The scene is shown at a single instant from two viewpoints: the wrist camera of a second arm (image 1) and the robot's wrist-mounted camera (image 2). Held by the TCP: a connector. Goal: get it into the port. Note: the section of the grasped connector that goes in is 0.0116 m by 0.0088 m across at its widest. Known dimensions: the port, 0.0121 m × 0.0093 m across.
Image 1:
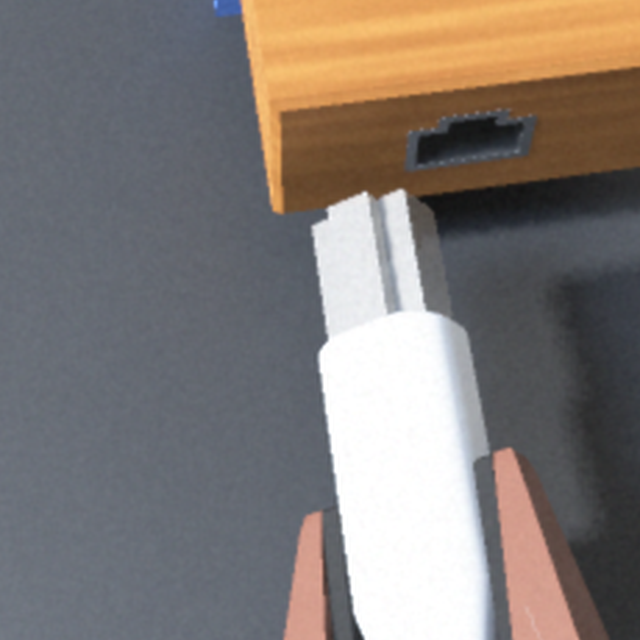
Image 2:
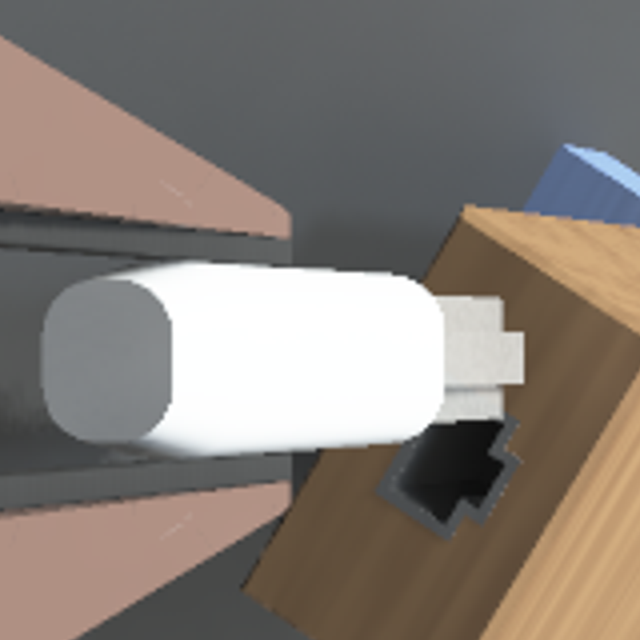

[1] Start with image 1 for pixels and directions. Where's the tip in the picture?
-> (372, 216)
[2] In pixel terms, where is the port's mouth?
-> (469, 143)
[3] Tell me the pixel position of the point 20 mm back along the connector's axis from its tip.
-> (400, 385)
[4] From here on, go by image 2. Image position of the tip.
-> (470, 358)
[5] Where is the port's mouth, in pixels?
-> (447, 456)
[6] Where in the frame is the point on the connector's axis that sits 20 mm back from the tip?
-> (345, 359)
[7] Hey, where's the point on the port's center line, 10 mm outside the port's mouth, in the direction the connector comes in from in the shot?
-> (385, 461)
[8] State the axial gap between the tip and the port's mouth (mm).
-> 7.9
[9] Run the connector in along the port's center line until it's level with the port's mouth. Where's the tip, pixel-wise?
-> (515, 358)
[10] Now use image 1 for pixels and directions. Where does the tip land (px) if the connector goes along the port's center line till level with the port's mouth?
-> (361, 153)
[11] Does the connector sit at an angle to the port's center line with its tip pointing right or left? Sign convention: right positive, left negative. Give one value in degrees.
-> 1
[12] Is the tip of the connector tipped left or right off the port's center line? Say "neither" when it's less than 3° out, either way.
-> neither
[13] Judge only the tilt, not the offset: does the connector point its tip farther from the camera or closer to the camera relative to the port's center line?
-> Farther
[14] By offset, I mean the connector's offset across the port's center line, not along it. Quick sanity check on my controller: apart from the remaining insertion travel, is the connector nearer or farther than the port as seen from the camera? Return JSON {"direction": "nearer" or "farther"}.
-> {"direction": "nearer"}
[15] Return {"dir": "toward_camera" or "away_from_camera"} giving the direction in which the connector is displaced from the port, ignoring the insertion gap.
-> {"dir": "toward_camera"}
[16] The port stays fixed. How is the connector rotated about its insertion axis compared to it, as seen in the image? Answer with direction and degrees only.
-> counterclockwise 32 degrees
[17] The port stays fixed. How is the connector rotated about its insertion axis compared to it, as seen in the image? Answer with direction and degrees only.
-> counterclockwise 32 degrees
